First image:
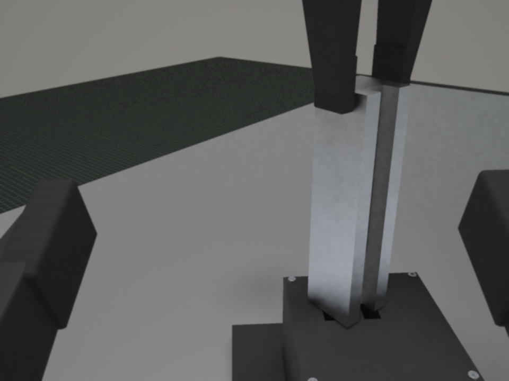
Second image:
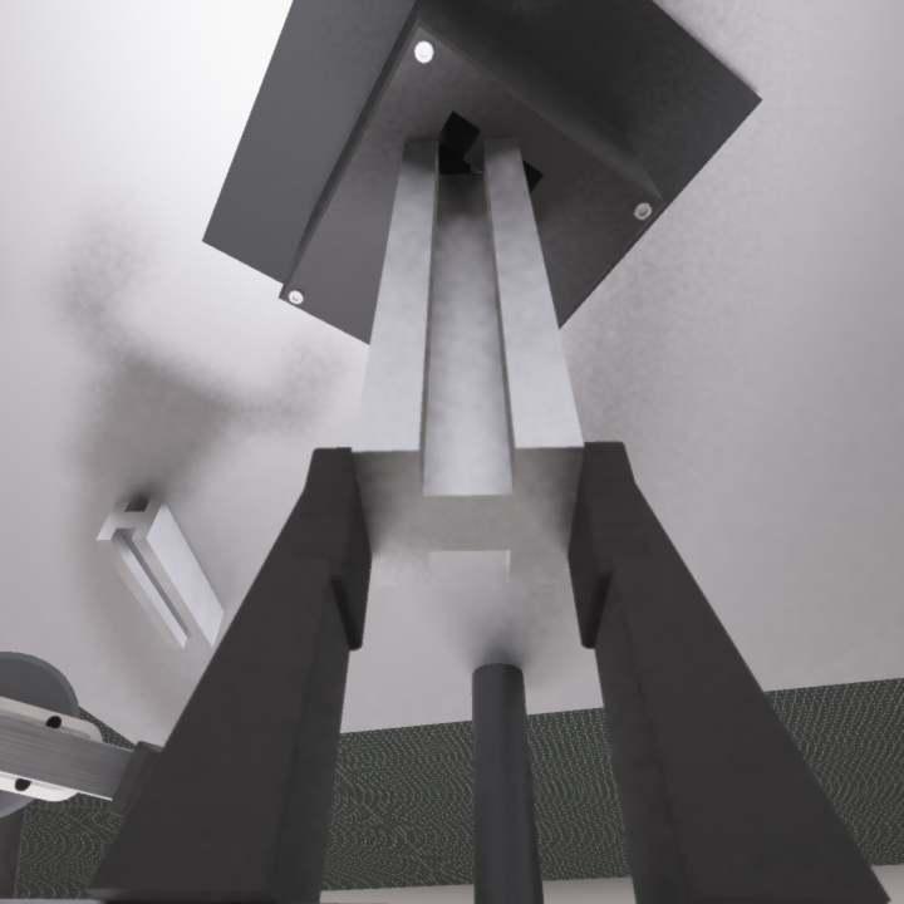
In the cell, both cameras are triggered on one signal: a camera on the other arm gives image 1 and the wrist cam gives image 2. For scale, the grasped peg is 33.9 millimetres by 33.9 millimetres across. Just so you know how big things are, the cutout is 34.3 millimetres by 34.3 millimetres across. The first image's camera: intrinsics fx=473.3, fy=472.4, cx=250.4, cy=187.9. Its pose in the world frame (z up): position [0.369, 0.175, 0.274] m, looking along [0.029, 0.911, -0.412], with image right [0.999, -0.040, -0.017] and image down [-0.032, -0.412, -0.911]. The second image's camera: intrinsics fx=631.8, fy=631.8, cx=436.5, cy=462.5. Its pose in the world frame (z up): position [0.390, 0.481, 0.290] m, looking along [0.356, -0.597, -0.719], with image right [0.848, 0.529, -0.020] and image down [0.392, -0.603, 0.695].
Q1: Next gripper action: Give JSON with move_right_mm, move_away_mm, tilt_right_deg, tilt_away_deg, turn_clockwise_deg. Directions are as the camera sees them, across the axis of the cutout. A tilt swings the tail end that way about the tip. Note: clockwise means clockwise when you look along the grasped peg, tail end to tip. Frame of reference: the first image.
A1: {"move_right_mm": 0.7, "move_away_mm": 2.3, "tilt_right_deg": 0, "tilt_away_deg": 0, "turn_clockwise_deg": 35}

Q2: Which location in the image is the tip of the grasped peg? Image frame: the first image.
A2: x=345, y=302

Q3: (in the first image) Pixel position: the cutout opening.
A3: x=346, y=301

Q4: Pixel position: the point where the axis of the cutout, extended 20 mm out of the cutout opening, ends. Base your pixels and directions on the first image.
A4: x=349, y=275

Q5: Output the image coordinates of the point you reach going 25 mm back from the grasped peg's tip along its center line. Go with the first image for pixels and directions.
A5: x=348, y=268

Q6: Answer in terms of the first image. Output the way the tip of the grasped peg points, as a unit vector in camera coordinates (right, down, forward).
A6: [0.02, 0.91, 0.41]

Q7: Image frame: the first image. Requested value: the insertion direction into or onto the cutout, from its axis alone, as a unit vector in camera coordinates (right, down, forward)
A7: [0.02, 0.91, 0.41]

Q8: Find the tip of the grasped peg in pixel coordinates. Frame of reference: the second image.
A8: x=461, y=196

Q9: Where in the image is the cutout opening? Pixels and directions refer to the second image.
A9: x=468, y=191

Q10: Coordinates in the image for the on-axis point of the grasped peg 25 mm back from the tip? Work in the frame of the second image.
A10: x=462, y=230

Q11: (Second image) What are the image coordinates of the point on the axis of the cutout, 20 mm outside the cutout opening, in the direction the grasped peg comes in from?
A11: x=469, y=217

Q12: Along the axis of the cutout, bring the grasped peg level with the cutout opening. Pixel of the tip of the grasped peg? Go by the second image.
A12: x=461, y=195

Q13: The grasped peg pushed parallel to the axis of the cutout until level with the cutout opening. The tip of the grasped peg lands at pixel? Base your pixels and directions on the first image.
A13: x=345, y=304
